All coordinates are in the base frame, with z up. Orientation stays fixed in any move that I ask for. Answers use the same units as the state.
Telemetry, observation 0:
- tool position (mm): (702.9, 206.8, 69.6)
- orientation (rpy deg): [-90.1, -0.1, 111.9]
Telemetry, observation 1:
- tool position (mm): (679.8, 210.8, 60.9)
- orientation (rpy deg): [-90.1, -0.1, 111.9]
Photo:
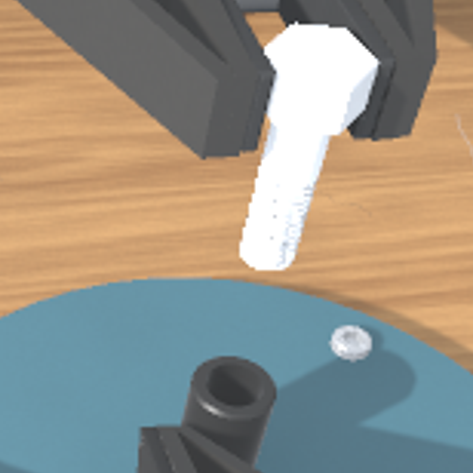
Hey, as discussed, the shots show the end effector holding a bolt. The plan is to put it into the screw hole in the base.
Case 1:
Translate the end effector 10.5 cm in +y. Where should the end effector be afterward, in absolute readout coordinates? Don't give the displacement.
(679.8, 315.8, 60.9)
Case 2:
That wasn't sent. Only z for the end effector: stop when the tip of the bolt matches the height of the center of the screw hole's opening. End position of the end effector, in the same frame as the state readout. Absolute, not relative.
(679.8, 210.8, 39.3)
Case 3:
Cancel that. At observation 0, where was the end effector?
(702.9, 206.8, 69.6)
